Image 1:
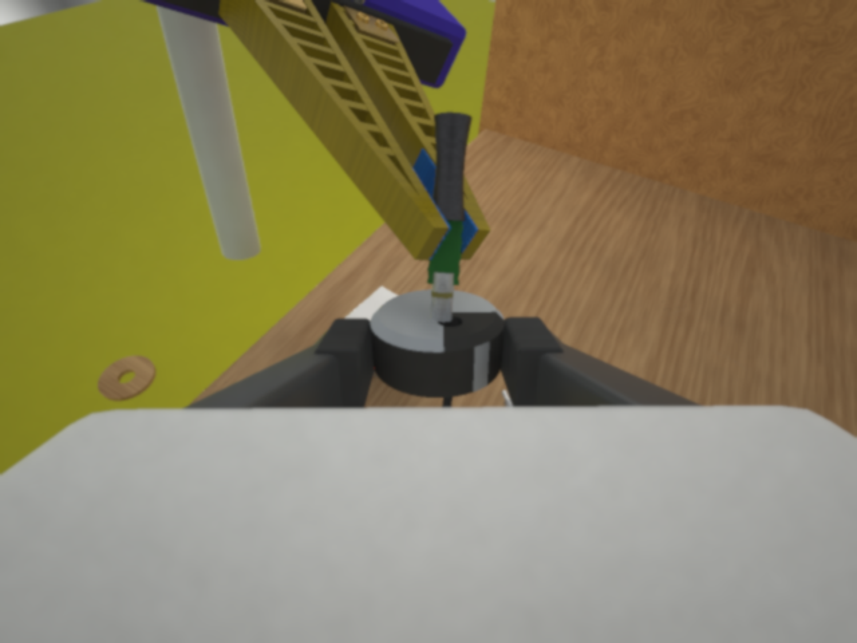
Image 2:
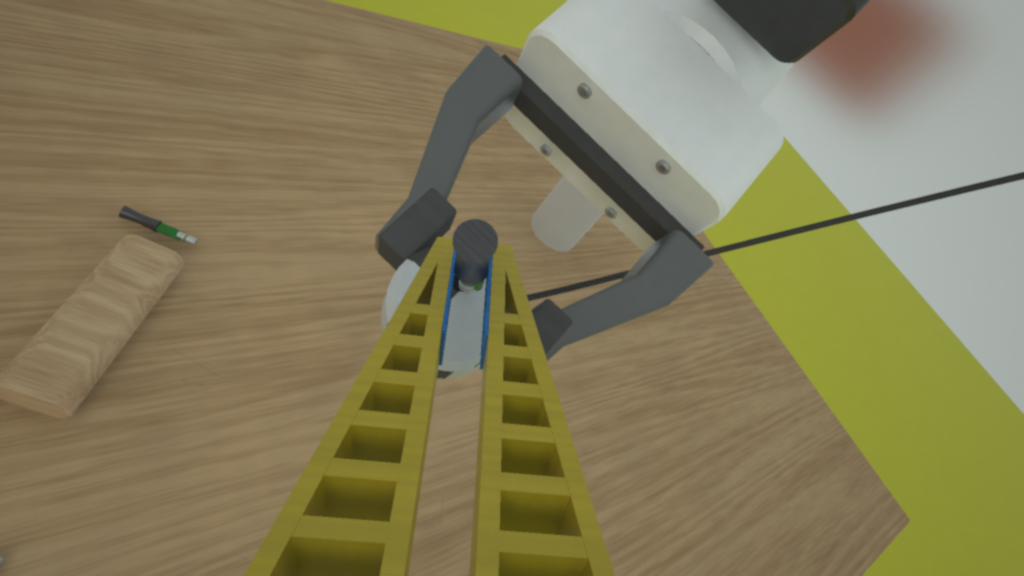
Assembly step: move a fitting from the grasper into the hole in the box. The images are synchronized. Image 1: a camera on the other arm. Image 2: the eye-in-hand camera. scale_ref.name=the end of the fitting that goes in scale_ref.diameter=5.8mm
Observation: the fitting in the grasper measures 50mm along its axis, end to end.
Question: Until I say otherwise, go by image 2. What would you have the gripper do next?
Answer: Tilt the fitting's tail end 12° right and 8° up in the image, pivoting on its tip. Shift the fitting 2.3 mm left and 1.2 mm up in the image. Then push it straight in.
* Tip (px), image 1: [440, 319]
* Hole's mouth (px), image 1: [450, 321]
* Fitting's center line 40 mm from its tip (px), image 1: [450, 159]
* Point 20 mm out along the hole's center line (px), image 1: [451, 247]
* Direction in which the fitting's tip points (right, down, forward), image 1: [-0.05, 0.98, 0.21]
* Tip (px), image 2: [469, 284]
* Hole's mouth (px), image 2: [460, 280]
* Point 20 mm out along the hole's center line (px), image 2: [478, 256]
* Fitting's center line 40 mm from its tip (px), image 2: [473, 252]
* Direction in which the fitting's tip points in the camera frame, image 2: [-0.10, 0.17, 0.98]
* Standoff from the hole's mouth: 0.8 mm
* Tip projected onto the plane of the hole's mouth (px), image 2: [468, 285]
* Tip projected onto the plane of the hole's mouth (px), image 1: [440, 322]
